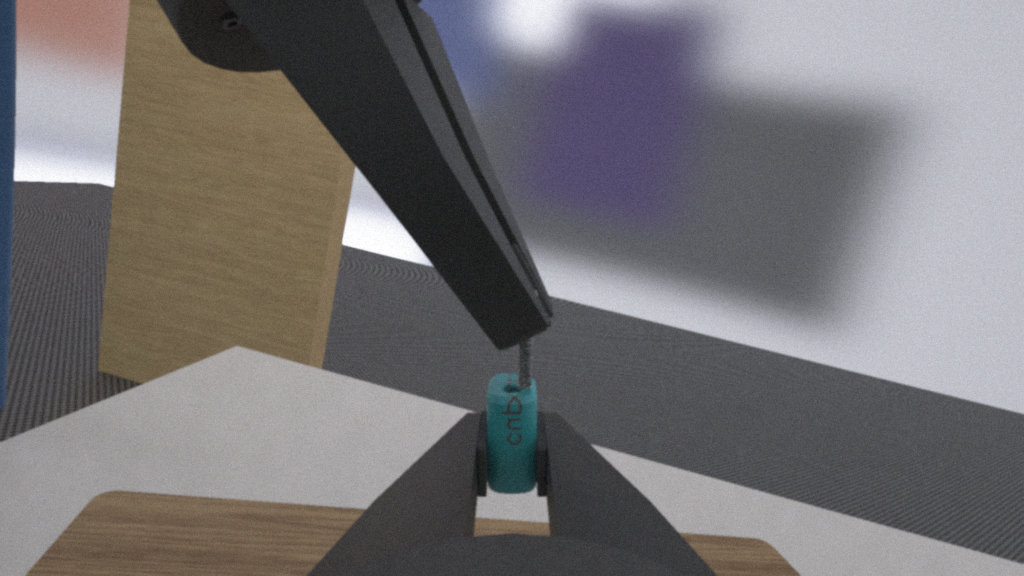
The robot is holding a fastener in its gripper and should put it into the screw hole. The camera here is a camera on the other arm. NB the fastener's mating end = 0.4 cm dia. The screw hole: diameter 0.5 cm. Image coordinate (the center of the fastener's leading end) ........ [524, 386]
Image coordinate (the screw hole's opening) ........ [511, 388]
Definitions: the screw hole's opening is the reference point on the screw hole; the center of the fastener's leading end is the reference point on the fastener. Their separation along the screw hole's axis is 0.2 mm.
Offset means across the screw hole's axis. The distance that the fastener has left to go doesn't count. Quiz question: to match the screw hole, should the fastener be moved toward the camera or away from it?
Toward it
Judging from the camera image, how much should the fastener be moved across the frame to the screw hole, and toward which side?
3.6 mm toward the left
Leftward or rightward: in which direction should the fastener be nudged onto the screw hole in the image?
Leftward
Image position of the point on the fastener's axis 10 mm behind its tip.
[525, 351]
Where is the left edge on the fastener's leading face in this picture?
[517, 386]
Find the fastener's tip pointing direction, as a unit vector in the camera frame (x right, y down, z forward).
[0.00, 0.98, 0.21]
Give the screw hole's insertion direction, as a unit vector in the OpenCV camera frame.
[0.00, 0.98, 0.21]
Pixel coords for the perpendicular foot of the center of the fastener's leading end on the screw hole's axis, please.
[511, 388]
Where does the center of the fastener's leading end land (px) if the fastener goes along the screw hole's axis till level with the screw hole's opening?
[524, 386]
